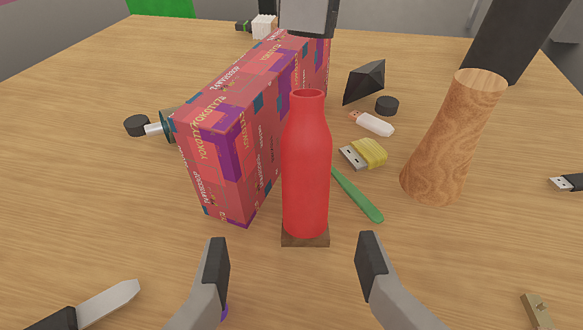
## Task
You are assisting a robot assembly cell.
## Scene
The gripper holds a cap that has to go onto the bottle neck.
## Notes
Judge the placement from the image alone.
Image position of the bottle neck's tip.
(307, 92)
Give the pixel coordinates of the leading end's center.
(310, 35)
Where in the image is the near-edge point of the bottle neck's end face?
(307, 97)
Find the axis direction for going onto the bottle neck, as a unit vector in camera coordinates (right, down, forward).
[0.01, 0.87, 0.50]
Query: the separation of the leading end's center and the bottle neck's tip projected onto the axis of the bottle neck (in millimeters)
29.6 mm
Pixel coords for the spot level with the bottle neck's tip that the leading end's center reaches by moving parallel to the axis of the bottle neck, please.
(308, 91)
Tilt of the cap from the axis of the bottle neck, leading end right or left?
left
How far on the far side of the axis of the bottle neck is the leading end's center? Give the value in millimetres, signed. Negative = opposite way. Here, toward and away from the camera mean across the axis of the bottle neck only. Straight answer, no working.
+1.6
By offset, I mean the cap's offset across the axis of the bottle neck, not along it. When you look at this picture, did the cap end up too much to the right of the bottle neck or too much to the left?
right
